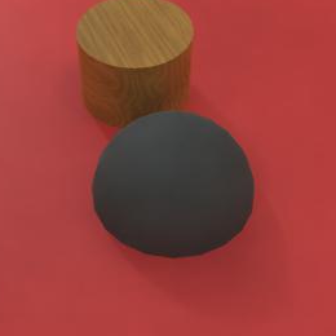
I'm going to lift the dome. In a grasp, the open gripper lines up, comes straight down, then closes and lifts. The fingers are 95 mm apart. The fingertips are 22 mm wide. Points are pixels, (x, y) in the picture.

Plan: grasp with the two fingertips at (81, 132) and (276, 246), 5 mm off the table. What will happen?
It's held firmly, and lifts cleanly.
